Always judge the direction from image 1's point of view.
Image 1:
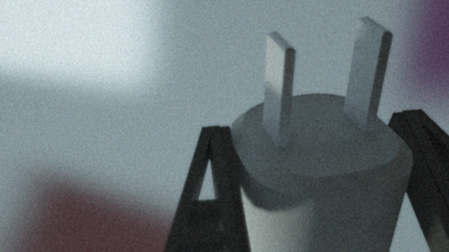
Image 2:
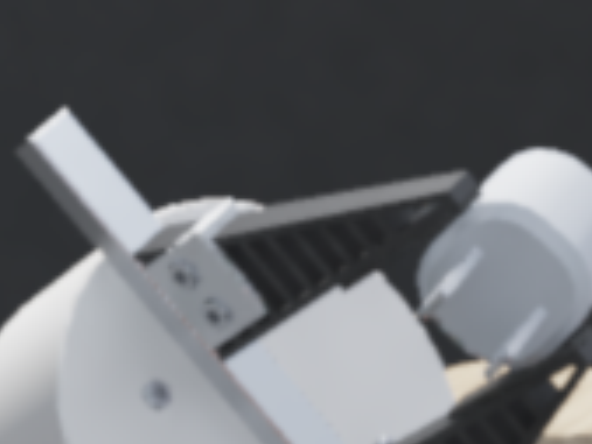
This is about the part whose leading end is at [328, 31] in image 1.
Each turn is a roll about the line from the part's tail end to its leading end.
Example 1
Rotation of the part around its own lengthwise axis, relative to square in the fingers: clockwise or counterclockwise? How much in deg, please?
9 degrees counterclockwise
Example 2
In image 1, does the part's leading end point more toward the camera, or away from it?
Toward
